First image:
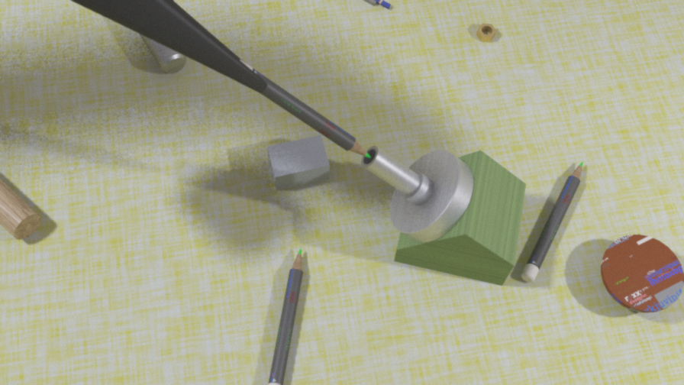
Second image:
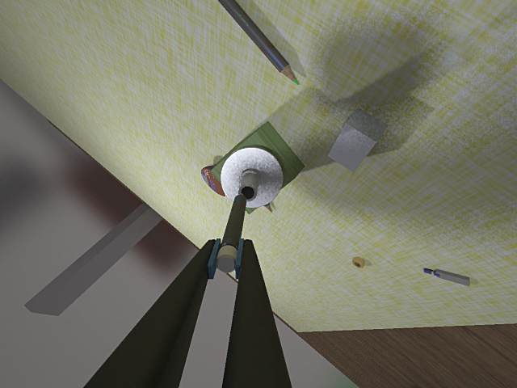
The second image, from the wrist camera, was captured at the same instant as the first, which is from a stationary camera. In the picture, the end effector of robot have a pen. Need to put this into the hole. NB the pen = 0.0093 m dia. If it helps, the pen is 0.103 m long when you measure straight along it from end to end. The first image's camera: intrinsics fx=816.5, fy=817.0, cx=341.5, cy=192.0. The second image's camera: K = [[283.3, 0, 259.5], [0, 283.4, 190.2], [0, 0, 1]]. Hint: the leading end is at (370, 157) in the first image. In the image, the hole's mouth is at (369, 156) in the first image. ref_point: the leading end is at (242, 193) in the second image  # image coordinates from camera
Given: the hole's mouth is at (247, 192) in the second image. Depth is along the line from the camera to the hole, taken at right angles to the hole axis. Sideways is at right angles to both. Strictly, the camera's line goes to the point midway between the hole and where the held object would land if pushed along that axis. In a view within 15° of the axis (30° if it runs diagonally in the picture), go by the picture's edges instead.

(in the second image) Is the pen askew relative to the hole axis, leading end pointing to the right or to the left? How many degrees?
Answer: 0°
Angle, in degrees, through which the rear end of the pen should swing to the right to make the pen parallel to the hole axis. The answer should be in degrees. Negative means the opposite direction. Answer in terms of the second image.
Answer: 0
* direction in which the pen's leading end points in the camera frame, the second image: [0.01, -0.29, 0.96]
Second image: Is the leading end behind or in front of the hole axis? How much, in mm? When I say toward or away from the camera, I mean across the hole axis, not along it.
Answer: behind, 1.2 mm
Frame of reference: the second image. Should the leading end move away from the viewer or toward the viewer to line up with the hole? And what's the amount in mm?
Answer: toward, 1.2 mm
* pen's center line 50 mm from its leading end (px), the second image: (236, 218)
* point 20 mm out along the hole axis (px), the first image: (345, 140)
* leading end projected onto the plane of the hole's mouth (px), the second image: (242, 193)
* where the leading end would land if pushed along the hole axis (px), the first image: (372, 158)
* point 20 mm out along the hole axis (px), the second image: (246, 200)
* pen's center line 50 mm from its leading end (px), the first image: (307, 115)
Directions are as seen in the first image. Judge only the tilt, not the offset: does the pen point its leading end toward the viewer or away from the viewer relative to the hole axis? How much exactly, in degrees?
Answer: 0°
